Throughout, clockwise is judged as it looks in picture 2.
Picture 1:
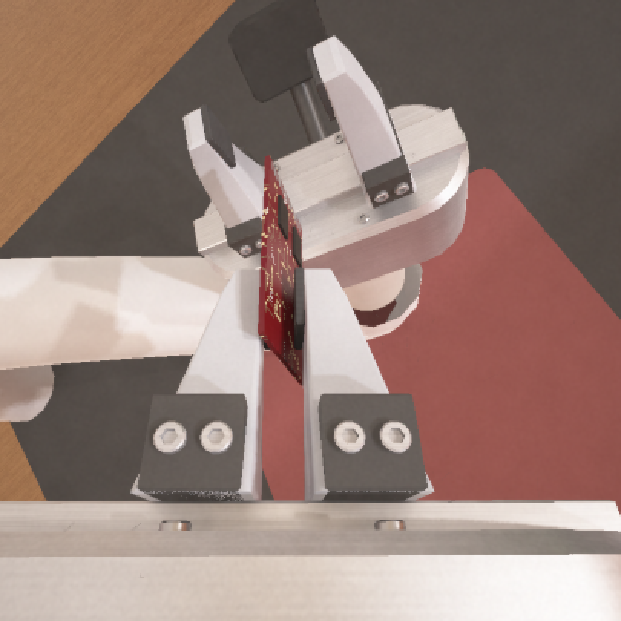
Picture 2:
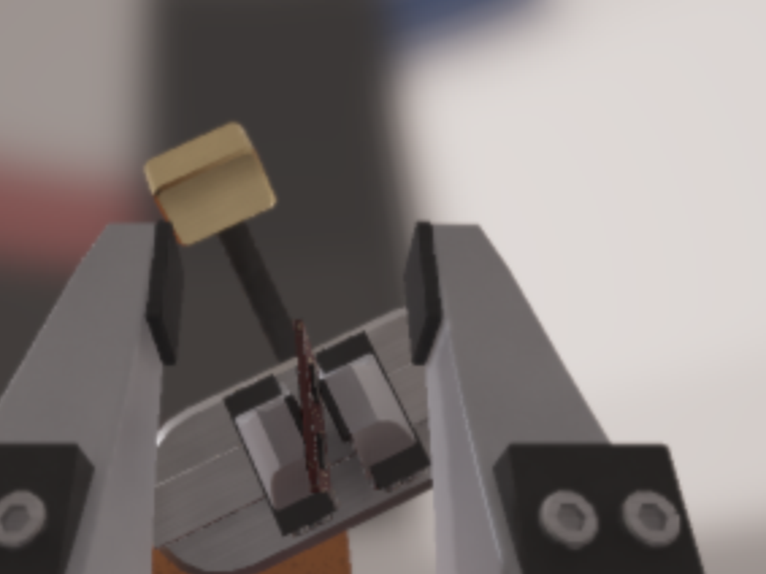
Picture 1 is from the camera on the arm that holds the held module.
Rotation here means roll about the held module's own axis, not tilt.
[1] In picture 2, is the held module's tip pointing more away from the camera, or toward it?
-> toward

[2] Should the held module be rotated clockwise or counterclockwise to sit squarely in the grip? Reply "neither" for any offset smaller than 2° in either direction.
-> counterclockwise
